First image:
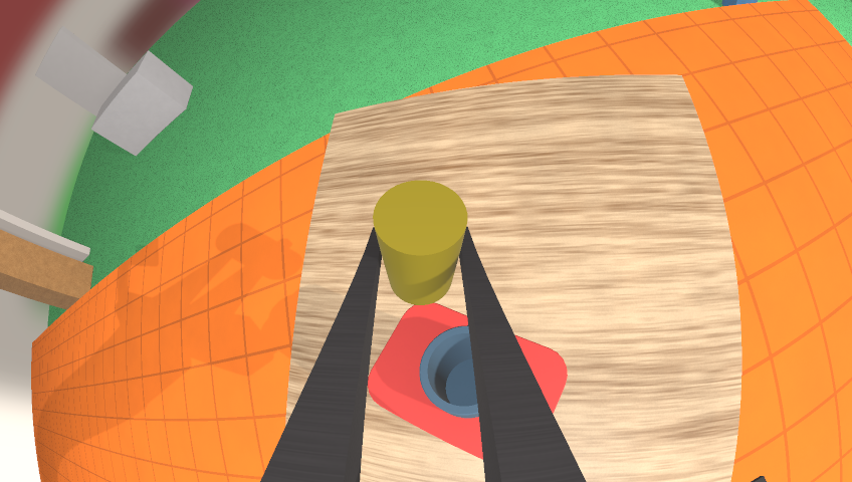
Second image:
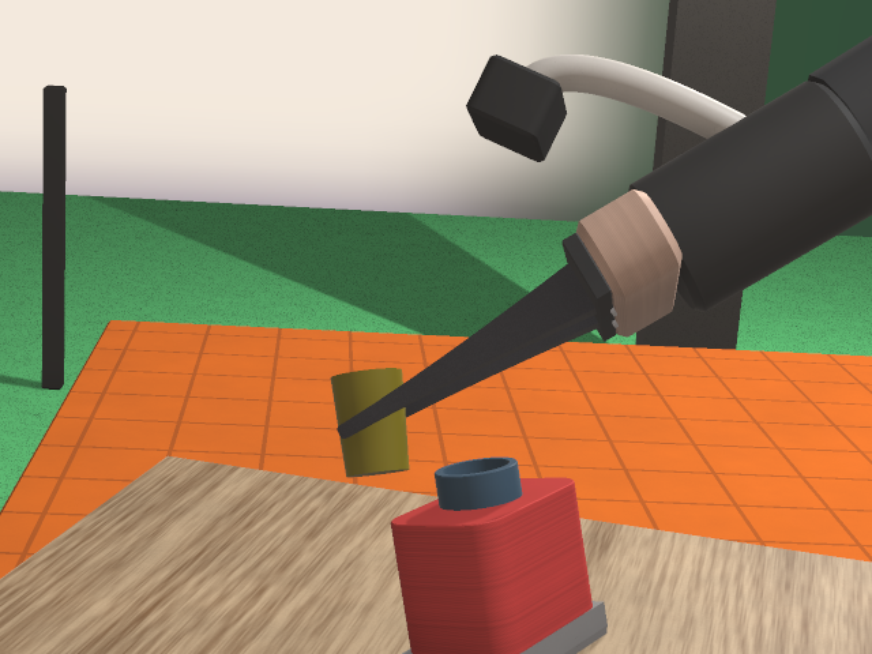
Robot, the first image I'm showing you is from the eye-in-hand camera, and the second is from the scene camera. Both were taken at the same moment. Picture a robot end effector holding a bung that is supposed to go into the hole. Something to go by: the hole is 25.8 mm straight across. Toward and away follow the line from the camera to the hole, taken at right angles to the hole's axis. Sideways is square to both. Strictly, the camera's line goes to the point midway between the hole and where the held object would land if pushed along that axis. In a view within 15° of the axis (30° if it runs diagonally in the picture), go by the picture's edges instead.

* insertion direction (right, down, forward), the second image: [0.15, 0.98, 0.09]
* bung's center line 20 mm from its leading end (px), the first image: x=420, y=247
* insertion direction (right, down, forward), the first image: [0.22, 0.54, 0.81]
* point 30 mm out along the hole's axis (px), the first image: x=451, y=344
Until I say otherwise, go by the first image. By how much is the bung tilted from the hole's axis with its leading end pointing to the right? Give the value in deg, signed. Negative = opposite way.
-12
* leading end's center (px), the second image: x=377, y=473
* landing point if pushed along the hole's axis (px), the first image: x=423, y=282
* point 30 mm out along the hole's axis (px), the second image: x=463, y=388
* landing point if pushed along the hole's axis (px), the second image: x=380, y=486
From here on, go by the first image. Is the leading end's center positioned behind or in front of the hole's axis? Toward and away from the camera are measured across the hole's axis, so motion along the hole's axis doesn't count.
behind
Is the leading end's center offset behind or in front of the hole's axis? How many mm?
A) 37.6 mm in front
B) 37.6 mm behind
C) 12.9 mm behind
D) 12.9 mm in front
B
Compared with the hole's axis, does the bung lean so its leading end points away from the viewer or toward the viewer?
away
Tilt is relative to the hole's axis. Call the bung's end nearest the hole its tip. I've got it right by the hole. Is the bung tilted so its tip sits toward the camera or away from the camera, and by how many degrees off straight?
Tip away from the camera, 6°
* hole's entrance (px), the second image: x=475, y=466
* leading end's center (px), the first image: x=420, y=276
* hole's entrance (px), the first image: x=465, y=368
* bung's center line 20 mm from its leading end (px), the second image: x=371, y=419
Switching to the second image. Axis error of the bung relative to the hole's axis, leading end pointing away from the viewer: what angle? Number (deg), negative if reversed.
-13
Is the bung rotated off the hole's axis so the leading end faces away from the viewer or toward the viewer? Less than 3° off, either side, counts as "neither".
toward
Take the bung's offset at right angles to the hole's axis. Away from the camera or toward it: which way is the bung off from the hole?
toward
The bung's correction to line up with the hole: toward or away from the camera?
Away
